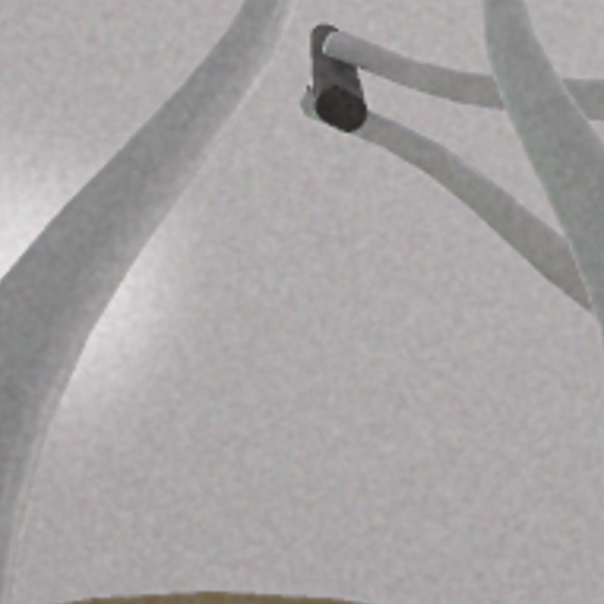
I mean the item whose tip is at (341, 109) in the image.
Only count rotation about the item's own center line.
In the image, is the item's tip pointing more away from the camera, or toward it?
Toward

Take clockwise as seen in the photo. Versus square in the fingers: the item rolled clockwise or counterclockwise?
Clockwise
